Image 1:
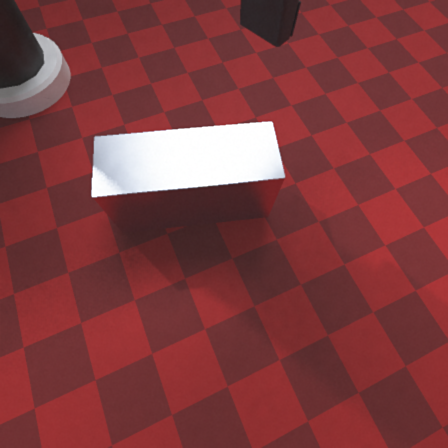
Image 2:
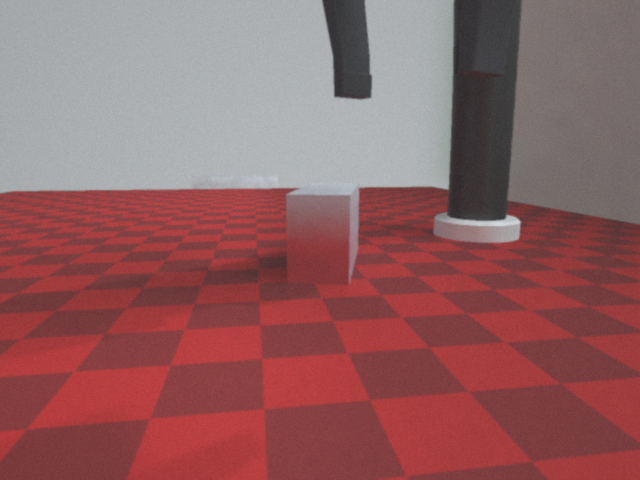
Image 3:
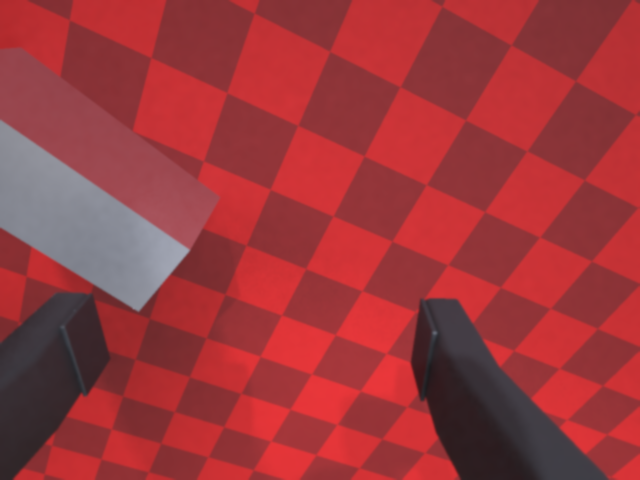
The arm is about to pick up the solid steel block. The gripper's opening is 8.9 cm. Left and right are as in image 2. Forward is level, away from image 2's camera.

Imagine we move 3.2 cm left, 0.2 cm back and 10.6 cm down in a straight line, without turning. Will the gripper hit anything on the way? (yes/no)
yes
